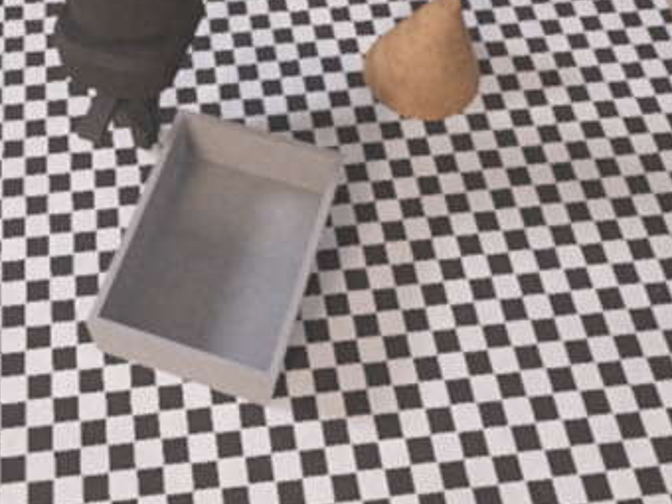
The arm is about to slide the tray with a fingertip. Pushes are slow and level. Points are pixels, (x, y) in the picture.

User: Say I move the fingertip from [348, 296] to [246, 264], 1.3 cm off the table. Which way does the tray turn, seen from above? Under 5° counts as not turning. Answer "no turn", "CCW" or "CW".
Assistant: no turn
